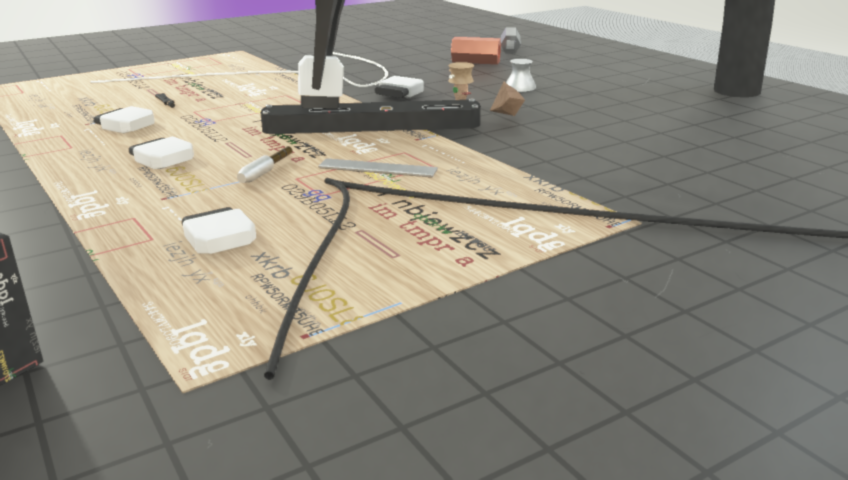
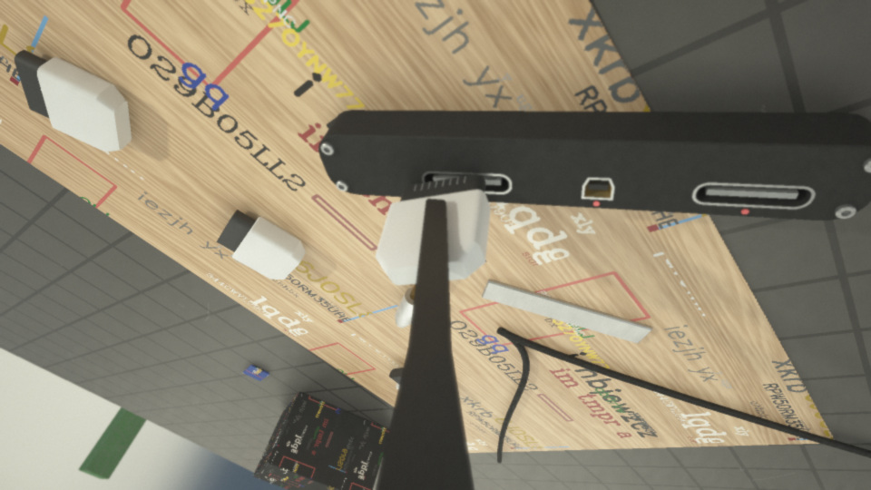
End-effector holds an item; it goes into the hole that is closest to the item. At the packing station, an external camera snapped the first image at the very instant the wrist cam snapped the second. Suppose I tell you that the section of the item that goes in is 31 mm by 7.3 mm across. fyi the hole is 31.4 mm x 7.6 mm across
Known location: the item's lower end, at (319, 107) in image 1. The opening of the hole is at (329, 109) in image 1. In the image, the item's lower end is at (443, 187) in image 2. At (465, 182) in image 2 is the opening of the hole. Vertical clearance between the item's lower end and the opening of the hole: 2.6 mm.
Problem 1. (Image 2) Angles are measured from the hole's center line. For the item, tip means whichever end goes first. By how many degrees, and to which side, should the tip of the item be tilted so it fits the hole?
5° to the right

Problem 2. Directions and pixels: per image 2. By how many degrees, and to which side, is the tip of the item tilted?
5° to the left

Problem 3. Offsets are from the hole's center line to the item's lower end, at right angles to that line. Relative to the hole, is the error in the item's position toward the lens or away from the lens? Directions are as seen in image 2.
Away from the lens

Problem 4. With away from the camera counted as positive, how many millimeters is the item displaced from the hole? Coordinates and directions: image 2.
3.0 mm

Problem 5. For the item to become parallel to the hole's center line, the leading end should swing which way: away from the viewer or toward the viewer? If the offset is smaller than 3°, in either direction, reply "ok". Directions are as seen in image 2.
ok

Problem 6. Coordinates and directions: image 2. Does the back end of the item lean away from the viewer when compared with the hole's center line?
no

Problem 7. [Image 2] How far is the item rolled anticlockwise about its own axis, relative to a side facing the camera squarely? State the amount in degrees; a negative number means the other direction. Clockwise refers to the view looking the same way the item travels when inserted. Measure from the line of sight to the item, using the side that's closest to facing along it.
27

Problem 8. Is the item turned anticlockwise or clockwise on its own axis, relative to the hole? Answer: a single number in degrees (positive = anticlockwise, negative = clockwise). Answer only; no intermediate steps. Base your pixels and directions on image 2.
10

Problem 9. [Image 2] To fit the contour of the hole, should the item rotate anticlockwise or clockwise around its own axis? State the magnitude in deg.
10° clockwise

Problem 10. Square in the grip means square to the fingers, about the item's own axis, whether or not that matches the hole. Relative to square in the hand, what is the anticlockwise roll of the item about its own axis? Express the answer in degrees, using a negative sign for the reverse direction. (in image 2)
24

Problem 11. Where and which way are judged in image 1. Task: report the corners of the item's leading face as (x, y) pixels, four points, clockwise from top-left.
(299, 105), (338, 106), (339, 108), (300, 108)

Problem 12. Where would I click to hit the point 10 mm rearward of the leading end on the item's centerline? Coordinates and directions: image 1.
(320, 94)

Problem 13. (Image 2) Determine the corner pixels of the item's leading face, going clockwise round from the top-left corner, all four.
(401, 186), (482, 172), (487, 188), (408, 200)

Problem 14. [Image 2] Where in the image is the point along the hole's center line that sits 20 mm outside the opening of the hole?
(453, 222)

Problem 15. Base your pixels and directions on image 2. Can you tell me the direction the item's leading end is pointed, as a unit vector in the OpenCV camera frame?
[0.13, -0.74, 0.66]

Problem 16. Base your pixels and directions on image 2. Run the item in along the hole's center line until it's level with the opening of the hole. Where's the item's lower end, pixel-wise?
(445, 182)

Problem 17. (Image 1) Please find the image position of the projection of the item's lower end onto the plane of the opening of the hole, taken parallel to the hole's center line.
(320, 110)
